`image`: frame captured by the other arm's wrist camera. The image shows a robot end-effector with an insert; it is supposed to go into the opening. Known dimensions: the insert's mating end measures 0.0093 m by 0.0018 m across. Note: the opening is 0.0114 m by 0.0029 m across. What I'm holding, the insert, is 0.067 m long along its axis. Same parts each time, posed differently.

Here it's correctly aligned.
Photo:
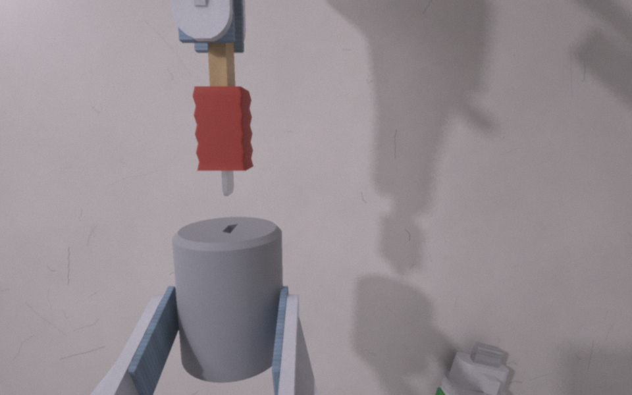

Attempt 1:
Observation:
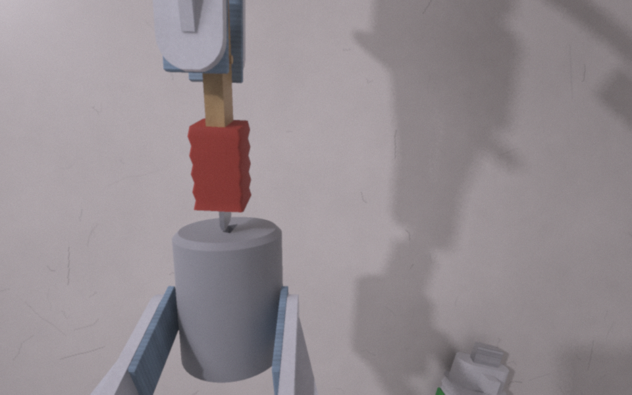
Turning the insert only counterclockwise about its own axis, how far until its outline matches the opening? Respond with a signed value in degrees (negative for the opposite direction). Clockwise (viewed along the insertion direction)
0
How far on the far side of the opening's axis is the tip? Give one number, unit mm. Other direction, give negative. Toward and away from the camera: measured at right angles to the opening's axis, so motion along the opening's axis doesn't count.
-3
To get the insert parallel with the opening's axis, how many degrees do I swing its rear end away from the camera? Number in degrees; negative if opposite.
12
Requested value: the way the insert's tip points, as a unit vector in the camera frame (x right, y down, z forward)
[-0.05, 0.93, 0.37]

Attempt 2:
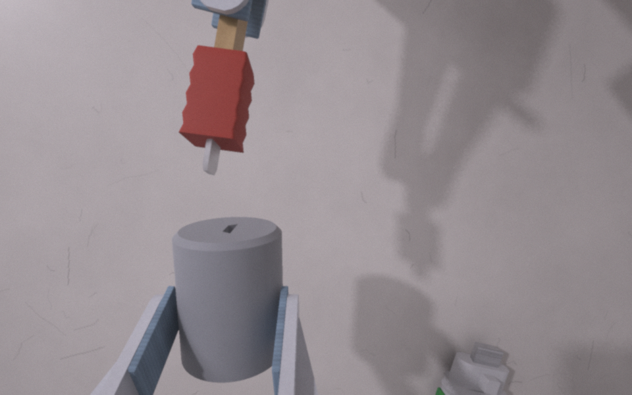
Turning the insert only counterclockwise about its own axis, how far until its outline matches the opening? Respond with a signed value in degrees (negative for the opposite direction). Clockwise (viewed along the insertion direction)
-1
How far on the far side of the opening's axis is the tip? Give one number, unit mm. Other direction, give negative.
-15
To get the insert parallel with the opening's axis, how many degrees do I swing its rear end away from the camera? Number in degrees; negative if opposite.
-15
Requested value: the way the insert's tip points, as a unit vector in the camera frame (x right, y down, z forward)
[-0.13, 0.98, -0.13]

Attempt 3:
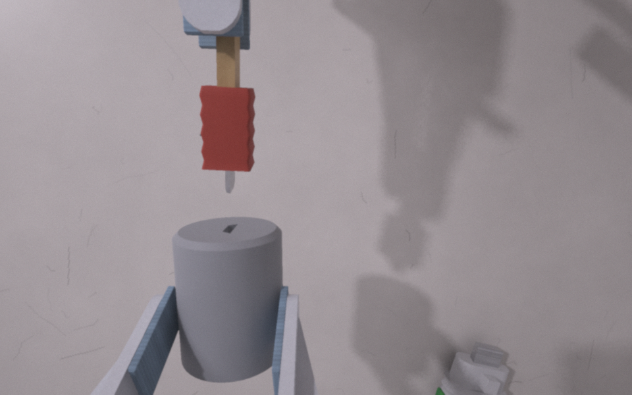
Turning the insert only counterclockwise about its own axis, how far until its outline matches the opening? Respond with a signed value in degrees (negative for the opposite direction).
-4
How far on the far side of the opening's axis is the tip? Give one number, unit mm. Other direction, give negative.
3
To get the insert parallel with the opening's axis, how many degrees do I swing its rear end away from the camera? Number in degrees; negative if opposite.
8
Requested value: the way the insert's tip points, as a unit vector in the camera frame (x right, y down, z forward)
[-0.06, 0.95, 0.30]

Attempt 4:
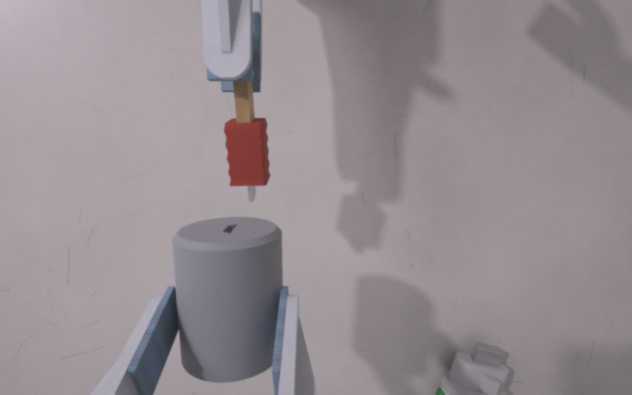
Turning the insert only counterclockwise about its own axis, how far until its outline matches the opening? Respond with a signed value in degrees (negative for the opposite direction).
0
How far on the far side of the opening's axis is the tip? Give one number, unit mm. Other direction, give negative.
32
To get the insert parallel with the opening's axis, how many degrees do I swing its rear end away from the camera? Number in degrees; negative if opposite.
10
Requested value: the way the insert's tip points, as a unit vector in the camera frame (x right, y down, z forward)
[0.01, 0.94, 0.35]

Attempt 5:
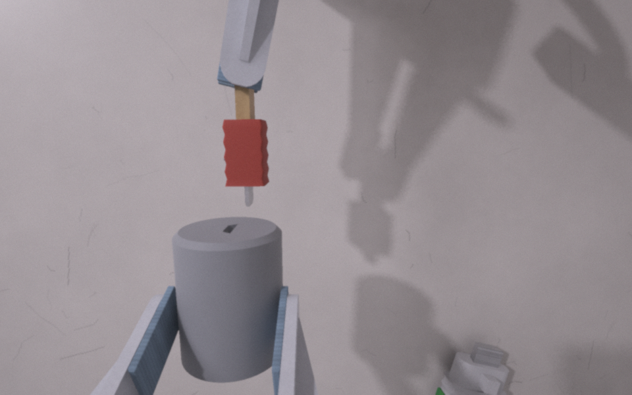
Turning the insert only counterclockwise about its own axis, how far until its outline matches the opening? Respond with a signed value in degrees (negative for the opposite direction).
0
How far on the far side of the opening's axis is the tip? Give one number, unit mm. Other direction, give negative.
23
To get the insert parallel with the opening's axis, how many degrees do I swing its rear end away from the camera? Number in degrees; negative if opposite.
-1
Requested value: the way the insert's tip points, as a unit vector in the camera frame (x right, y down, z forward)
[0.01, 0.99, 0.17]

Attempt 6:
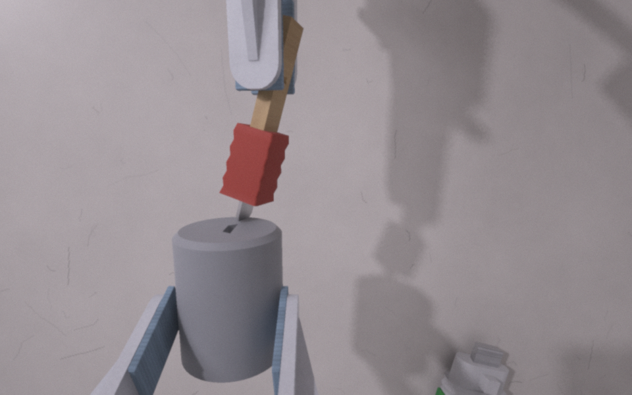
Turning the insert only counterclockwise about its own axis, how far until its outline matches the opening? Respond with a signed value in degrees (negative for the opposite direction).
19
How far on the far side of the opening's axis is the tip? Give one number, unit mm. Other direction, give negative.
10
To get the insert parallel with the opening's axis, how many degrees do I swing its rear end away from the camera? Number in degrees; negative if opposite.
6
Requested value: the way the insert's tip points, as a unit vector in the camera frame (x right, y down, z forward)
[-0.27, 0.94, 0.21]

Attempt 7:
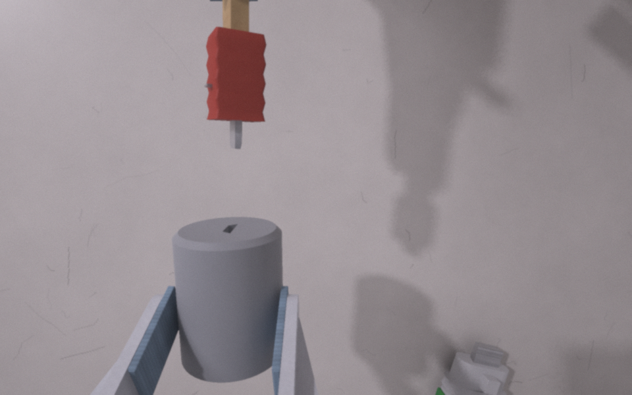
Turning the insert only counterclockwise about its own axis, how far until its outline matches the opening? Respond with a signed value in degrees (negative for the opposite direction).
-26
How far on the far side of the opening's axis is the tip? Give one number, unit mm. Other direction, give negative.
-3
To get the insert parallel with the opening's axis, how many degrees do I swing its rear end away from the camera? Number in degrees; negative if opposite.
0
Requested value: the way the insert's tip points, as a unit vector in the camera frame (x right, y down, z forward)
[-0.04, 0.98, 0.17]
